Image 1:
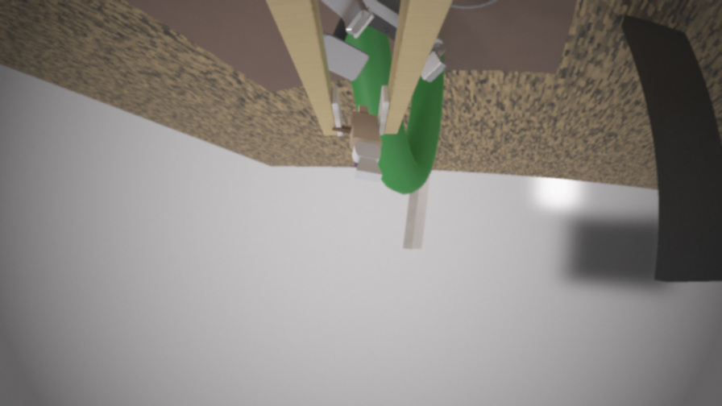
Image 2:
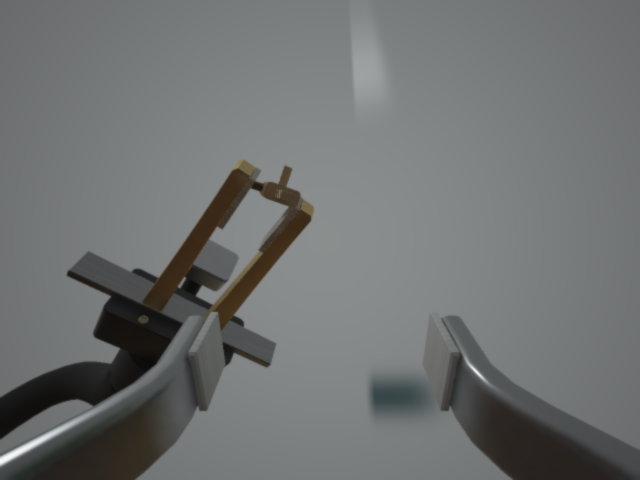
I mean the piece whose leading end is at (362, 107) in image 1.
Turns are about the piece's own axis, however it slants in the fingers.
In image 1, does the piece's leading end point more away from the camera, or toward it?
away
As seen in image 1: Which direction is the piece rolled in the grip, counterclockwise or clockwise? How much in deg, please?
14 degrees clockwise
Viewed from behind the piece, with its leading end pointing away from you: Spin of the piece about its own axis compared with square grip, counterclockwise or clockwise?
clockwise
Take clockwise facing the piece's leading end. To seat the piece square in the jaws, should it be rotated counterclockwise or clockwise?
clockwise
